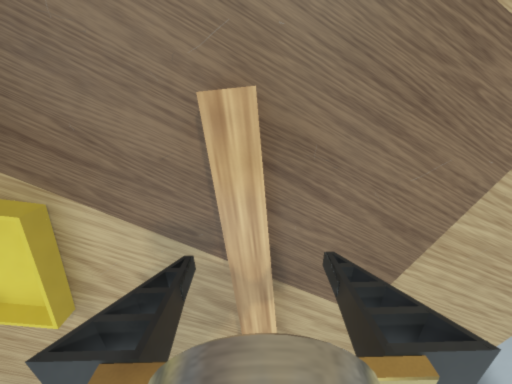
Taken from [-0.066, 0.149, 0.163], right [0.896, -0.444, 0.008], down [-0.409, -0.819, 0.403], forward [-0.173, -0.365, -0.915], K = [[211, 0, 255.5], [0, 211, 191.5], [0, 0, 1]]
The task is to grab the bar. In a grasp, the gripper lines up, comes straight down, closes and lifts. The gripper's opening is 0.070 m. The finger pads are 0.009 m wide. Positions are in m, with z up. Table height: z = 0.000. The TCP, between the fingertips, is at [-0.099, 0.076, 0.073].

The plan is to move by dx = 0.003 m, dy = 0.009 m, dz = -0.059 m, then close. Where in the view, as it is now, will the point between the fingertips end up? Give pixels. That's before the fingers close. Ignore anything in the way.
[255, 198]

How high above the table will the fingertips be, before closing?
0.015 m

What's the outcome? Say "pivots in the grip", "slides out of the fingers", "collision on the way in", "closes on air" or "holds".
holds
